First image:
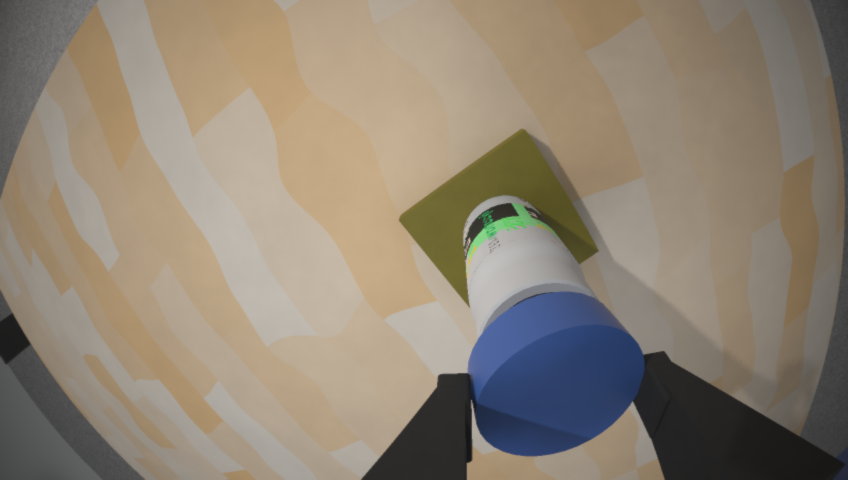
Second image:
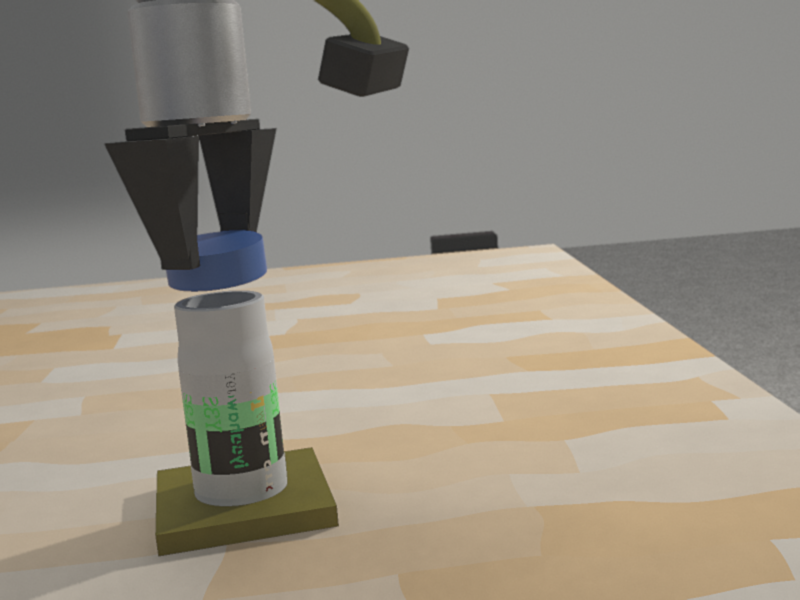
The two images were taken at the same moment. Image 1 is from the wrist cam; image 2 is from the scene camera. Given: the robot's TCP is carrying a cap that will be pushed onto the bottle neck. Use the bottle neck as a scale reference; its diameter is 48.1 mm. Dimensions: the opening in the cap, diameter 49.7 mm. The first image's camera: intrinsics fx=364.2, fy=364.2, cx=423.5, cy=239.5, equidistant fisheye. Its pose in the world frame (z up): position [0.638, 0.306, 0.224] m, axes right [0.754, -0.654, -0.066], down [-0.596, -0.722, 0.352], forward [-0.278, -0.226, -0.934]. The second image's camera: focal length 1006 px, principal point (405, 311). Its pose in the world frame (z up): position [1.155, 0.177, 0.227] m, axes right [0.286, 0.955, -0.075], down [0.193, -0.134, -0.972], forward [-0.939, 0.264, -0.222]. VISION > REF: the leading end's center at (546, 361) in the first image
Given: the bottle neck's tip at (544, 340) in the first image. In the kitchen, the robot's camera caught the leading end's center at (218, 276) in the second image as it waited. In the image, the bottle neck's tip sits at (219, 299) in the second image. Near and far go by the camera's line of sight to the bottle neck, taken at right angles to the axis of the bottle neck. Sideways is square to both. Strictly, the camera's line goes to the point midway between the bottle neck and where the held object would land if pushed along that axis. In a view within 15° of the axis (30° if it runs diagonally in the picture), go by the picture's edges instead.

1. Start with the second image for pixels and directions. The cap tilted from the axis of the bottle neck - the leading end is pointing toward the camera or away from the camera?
Away
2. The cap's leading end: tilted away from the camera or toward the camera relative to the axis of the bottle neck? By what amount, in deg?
Away, 4.8°
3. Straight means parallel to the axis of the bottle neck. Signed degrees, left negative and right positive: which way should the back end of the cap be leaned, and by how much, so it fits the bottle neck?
+2.2°
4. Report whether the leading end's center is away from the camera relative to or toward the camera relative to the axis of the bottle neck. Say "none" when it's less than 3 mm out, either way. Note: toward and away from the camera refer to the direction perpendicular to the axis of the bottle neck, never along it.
none
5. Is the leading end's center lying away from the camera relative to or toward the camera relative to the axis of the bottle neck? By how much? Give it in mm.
Away, 2 mm
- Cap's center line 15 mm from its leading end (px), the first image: (561, 392)
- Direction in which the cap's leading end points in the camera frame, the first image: [-0.02, -0.34, 0.94]
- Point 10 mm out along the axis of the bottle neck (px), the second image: (216, 281)
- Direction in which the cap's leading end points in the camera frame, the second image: [0.09, 0.95, 0.31]
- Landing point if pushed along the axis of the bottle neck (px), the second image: (220, 298)
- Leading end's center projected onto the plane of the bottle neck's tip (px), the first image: (539, 340)
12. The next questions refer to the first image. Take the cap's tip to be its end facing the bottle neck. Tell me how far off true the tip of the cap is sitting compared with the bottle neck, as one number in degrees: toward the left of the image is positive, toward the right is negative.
5.1°
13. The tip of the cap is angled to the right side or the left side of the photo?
It is angled to the left side.
